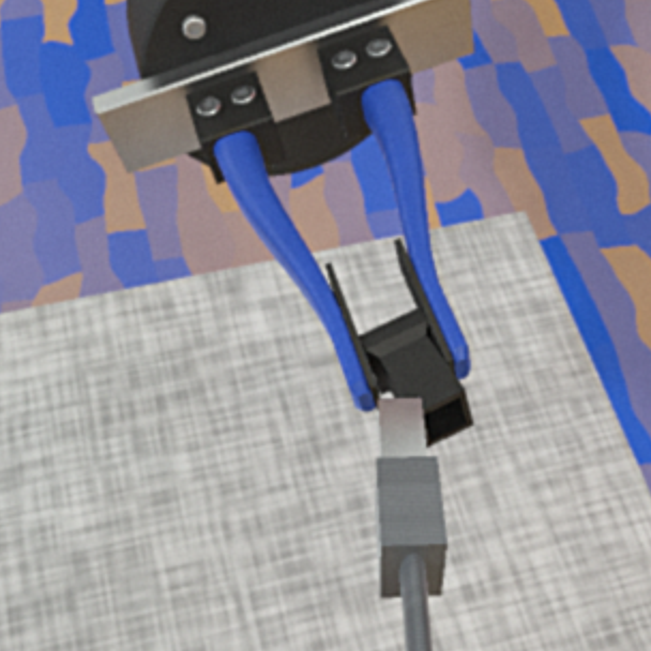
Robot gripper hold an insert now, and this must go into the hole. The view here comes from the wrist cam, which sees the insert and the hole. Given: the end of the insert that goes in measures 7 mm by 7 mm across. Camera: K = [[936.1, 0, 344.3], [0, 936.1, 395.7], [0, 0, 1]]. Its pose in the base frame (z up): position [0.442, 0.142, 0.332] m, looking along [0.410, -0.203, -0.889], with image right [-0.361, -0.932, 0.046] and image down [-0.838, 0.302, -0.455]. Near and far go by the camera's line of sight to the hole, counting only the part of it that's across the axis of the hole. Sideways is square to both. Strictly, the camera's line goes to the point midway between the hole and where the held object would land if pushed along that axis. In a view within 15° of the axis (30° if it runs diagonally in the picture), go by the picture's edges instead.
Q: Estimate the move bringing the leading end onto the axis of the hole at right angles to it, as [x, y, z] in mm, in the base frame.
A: [-2.8, -9.4, -7.5]
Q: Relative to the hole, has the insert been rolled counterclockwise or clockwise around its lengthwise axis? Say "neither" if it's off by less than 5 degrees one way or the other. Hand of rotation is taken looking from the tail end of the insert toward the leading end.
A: clockwise
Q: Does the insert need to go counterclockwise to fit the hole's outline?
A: Yes
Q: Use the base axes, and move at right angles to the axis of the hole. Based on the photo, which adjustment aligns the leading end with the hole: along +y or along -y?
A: -y
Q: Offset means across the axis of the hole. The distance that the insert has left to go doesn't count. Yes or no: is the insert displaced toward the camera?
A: Yes
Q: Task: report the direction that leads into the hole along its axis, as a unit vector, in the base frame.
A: [0.94, 0.00, -0.35]
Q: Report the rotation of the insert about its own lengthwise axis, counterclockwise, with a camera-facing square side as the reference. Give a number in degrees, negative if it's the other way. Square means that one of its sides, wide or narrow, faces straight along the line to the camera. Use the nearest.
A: -5
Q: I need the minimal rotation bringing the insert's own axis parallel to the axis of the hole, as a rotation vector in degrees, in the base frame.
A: [7, 5, 18]
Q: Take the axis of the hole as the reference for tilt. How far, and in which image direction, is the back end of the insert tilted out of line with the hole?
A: 20° to the left
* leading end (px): (398, 411)
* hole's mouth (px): (445, 419)
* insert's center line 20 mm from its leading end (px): (407, 512)
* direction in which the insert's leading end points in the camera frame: [-0.03, -0.74, 0.67]
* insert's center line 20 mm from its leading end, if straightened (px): (451, 497)
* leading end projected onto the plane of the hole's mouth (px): (393, 402)
